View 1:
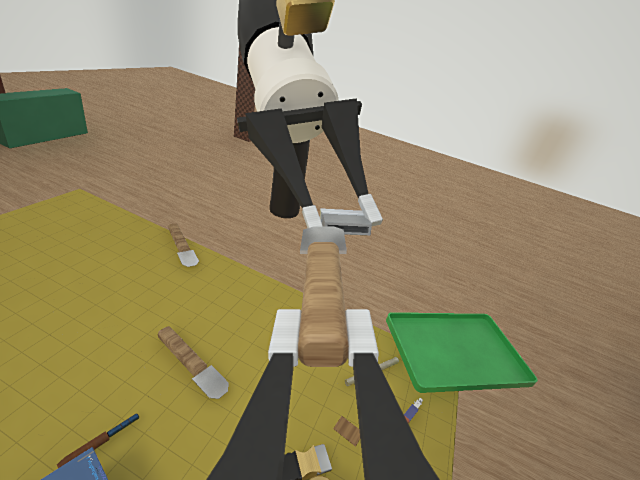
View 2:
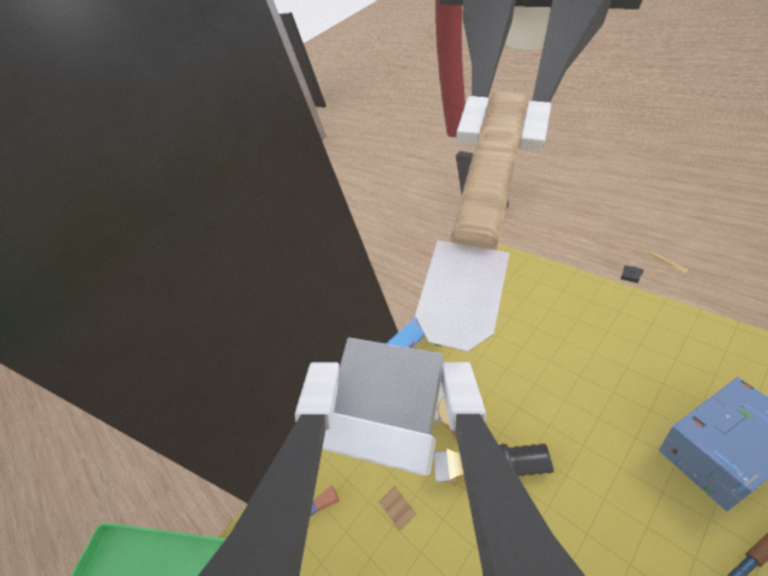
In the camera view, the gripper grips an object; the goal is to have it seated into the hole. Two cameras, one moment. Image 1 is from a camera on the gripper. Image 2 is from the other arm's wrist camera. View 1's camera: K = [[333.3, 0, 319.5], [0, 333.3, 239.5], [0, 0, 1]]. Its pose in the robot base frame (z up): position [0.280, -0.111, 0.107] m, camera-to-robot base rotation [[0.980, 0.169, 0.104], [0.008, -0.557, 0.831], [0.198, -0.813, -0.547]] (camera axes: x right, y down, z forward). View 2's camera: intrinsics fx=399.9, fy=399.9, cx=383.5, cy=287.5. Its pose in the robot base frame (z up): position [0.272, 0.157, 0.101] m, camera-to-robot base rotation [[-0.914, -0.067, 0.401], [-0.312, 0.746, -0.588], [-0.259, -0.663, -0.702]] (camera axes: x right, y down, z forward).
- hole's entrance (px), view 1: (348, 228)
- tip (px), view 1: (323, 227)
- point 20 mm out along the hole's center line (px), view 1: (351, 237)
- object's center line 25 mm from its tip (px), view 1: (323, 241)
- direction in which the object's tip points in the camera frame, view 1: [0.01, -0.39, 0.92]
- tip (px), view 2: (448, 346)
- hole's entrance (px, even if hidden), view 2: (396, 348)
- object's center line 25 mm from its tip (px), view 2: (463, 283)
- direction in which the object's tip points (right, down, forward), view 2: [-0.30, 0.85, -0.43]
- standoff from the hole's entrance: 3 mm
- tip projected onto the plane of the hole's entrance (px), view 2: (446, 356)
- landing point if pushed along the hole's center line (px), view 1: (323, 225)
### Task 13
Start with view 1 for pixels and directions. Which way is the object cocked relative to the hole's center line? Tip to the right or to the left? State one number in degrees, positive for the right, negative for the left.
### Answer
5
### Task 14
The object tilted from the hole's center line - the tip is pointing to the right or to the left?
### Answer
right
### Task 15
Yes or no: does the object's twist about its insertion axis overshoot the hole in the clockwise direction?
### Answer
No
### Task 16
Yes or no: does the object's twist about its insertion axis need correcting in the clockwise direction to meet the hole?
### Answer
Yes
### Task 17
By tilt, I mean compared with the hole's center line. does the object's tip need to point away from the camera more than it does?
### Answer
yes
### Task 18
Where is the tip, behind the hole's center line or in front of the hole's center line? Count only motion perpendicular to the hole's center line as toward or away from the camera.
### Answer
in front
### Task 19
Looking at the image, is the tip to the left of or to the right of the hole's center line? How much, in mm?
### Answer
16 mm left
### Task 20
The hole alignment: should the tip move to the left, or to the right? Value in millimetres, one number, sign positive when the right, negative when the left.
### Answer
16
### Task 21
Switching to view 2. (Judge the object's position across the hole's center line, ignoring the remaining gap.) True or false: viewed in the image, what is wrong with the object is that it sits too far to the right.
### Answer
True
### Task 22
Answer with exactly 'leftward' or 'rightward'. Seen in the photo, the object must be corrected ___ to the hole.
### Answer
leftward
